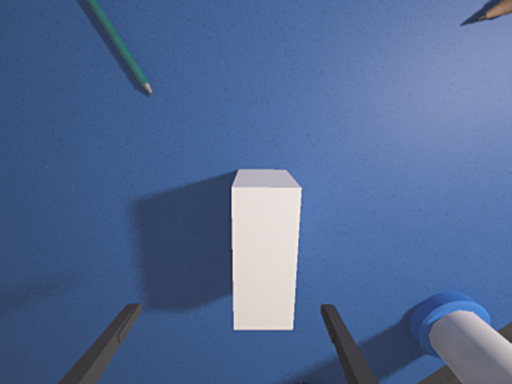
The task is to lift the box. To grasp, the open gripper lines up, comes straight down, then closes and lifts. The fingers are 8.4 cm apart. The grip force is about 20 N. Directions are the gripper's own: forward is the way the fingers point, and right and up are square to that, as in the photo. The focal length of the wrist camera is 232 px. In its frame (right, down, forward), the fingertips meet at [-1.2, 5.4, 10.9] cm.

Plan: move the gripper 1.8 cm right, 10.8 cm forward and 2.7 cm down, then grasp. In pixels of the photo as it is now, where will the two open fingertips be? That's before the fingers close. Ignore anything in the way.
[216, 248] and [305, 248]

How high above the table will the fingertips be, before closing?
5.5 cm

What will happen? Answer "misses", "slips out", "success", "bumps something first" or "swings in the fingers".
success
